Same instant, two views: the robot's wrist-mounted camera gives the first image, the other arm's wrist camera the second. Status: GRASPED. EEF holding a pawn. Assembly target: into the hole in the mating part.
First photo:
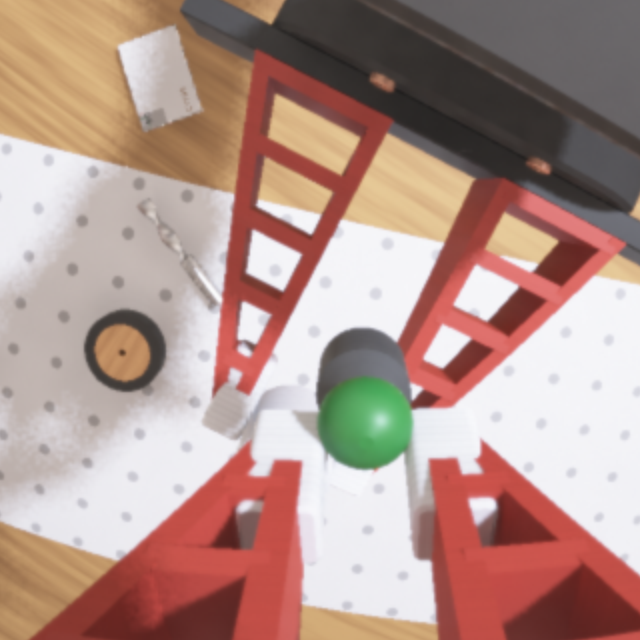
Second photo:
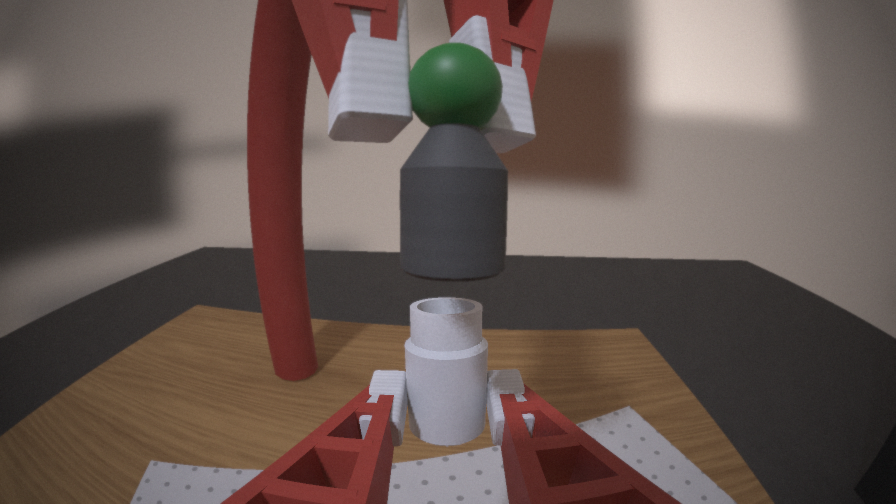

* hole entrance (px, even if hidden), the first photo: (276, 498)
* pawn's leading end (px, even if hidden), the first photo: (362, 366)
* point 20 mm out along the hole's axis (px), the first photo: (263, 561)
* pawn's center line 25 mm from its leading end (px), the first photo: (365, 433)
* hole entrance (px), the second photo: (446, 305)
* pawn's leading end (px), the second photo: (452, 269)
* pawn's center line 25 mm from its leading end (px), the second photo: (455, 66)
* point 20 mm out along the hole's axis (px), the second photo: (445, 218)
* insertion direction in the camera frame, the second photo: [0.00, 0.99, 0.11]
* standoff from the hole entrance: 14.4 mm
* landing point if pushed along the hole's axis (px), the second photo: (453, 376)
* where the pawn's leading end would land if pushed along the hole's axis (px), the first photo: (362, 335)
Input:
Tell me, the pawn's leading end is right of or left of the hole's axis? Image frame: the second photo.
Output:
right
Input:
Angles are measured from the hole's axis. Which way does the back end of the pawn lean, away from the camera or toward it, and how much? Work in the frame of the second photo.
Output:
Toward the camera, 3 degrees.
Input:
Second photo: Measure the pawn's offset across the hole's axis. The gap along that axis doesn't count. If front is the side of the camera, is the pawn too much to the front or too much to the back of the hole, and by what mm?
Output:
Too much to the front, 36.2 mm.
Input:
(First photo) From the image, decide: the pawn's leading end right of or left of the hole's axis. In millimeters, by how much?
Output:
right, 11.1 mm
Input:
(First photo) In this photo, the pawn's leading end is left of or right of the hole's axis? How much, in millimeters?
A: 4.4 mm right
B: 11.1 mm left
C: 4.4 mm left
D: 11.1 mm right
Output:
D
